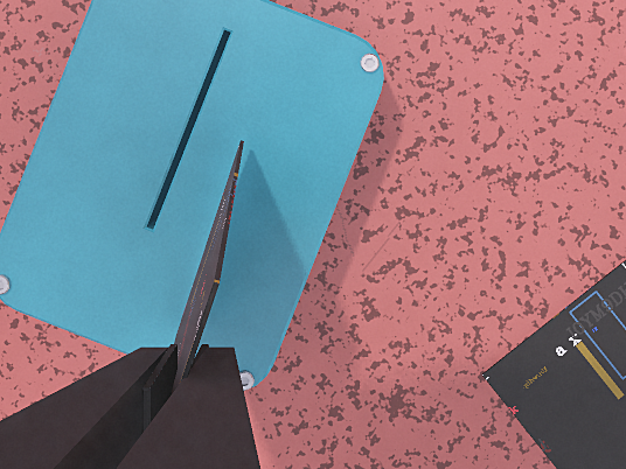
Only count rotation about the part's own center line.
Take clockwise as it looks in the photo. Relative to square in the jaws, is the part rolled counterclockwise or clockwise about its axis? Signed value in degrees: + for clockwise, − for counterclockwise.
19

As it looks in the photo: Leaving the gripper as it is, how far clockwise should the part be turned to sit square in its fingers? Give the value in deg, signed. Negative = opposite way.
-19

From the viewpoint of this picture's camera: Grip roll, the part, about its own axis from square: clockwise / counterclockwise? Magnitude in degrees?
Clockwise, 19°

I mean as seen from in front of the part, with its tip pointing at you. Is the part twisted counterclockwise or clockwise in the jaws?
Counterclockwise
